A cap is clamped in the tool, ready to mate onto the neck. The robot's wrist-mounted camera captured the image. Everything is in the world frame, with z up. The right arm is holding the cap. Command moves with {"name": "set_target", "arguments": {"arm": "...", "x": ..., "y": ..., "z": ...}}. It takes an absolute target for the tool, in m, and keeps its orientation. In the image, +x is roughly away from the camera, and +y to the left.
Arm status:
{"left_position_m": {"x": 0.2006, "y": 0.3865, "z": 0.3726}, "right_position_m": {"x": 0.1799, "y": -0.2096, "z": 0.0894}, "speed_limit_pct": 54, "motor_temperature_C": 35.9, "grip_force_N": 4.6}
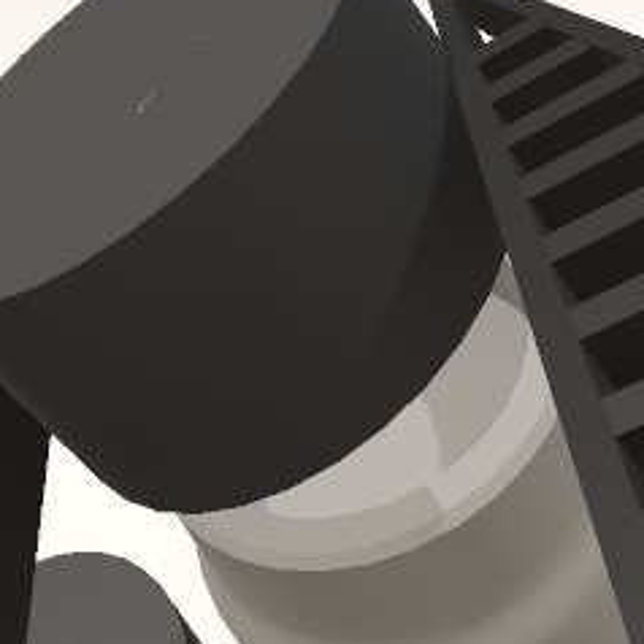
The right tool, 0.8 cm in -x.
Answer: {"name": "set_target", "arguments": {"arm": "right", "x": 0.1719, "y": -0.2096, "z": 0.0894}}
